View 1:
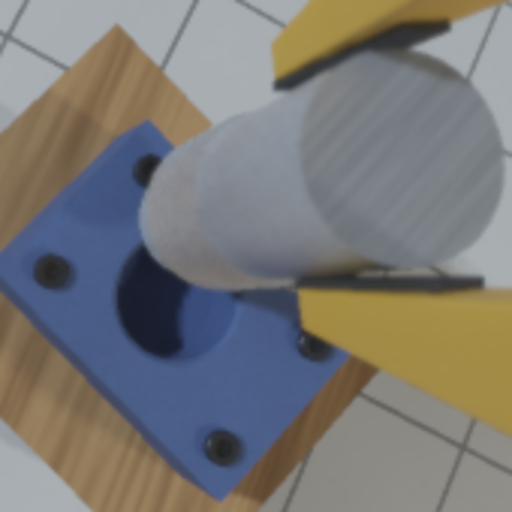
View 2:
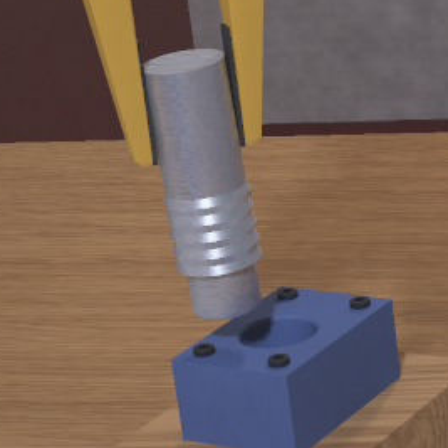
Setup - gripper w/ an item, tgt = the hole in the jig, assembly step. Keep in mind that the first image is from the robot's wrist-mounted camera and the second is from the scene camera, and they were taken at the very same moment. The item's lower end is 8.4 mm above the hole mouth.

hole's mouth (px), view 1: (178, 297)
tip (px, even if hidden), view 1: (194, 220)
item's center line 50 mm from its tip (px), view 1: (358, 170)
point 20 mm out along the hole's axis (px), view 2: (267, 250)
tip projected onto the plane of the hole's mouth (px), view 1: (176, 223)
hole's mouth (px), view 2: (277, 331)
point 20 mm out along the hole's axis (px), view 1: (224, 301)
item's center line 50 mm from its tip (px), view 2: (189, 98)
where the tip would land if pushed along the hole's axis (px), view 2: (232, 340)
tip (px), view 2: (228, 306)
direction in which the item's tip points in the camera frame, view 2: [0.15, 0.93, 0.35]
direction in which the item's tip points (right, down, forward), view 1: [-0.20, 0.16, 0.97]
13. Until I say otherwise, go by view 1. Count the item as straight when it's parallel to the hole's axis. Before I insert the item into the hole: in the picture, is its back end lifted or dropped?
Lifted
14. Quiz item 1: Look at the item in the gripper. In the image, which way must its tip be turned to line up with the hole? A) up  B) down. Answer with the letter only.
A
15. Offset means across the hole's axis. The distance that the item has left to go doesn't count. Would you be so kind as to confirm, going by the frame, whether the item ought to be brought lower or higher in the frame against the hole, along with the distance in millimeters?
Lower, 10.7 mm
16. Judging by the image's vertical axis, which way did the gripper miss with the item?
Up
